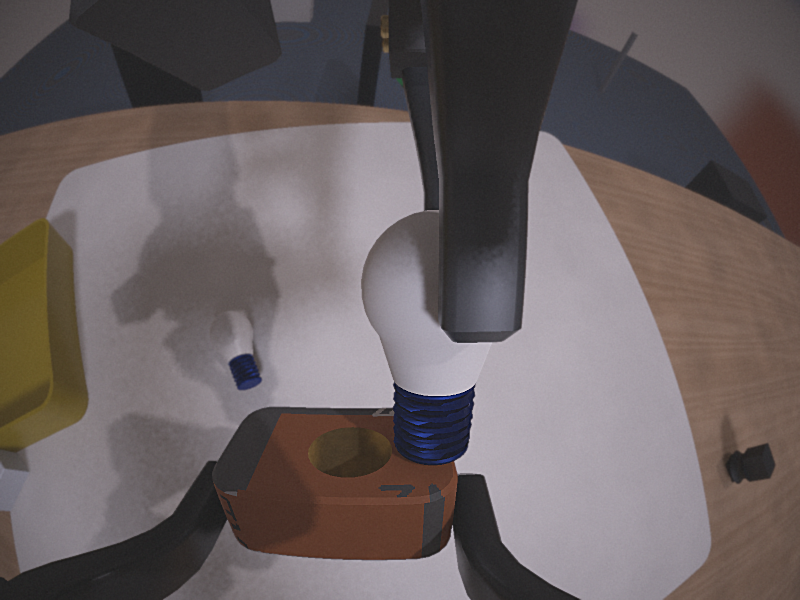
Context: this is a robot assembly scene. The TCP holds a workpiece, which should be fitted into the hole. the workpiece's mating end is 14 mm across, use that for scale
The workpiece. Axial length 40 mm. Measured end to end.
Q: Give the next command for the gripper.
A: Shift the workpiece 14.7 mm left and 1.0 mm towards the camera. Then guide it straight in.
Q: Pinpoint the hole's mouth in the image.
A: [349, 450]
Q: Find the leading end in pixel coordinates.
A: [431, 443]
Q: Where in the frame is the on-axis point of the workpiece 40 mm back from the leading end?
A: [438, 213]
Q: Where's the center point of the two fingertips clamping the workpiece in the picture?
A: [459, 306]
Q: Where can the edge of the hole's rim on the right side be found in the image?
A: [392, 450]
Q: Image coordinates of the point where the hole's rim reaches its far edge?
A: [353, 427]
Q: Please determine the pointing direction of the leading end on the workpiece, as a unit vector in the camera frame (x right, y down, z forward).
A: [0.00, 0.97, 0.25]
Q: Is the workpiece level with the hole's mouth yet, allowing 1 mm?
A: yes
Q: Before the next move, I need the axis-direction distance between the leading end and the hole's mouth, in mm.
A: 0.5 mm
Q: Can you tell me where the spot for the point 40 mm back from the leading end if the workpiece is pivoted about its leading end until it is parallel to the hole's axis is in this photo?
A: [437, 213]
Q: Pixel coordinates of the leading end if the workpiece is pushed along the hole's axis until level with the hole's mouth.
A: [431, 445]
